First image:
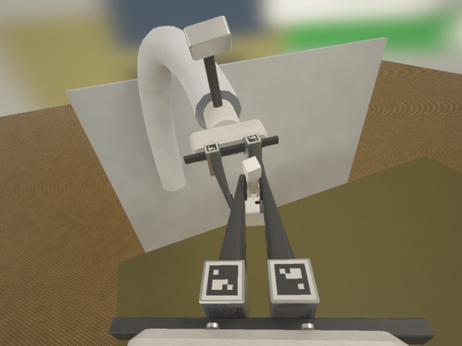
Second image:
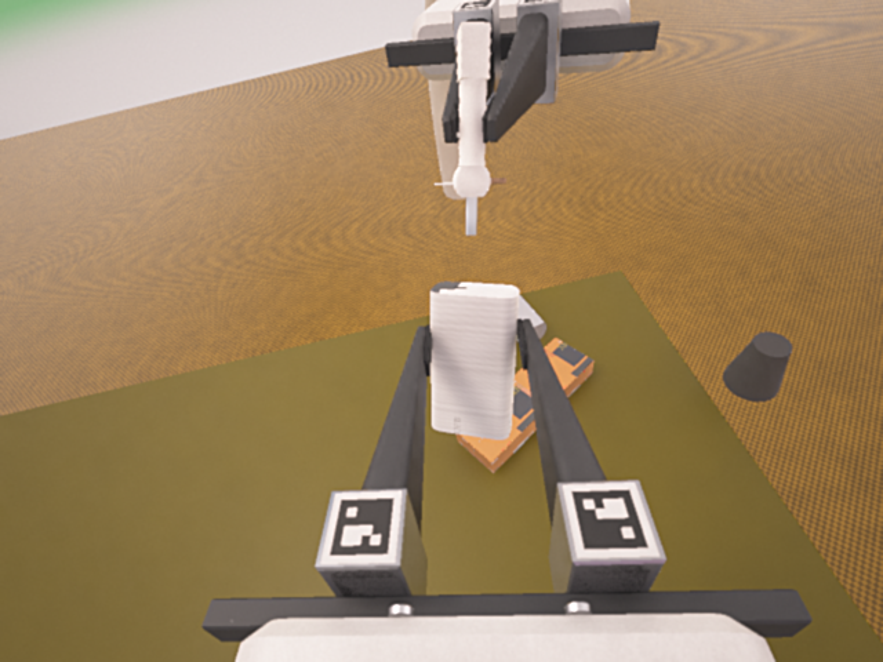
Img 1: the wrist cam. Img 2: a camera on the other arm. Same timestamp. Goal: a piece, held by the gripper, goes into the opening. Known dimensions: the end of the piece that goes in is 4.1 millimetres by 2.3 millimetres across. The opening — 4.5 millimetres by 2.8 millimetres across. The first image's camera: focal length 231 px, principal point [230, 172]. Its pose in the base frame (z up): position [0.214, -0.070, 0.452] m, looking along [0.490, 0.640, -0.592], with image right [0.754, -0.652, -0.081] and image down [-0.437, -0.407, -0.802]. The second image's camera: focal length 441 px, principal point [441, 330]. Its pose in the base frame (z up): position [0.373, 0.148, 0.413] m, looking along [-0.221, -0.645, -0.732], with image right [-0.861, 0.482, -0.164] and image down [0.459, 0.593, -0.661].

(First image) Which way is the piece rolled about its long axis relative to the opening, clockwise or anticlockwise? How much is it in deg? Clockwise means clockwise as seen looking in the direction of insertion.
Hard to tell from this view: somewhere between 5 degrees clockwise and 49 degrees anticlockwise. A closer look or another angle would help.
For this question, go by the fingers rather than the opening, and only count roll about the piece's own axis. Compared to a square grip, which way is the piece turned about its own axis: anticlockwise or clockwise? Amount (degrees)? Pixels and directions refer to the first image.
Can't tell exactly from this view: probably between 13 degrees anticlockwise and 68 degrees anticlockwise. A closer look or another angle would help.
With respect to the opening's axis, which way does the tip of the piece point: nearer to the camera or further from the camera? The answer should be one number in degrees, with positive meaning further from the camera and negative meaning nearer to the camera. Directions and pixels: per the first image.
0
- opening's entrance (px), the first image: [257, 202]
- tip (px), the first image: [253, 197]
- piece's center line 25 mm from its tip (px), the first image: [252, 186]
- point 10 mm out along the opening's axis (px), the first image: [257, 199]
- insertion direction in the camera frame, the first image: [0.11, 0.41, 0.91]
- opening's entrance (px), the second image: [460, 287]
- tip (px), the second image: [471, 234]
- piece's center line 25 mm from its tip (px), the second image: [472, 158]
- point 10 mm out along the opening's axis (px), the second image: [461, 260]
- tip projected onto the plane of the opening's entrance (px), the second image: [470, 287]
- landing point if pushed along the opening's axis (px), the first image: [254, 203]
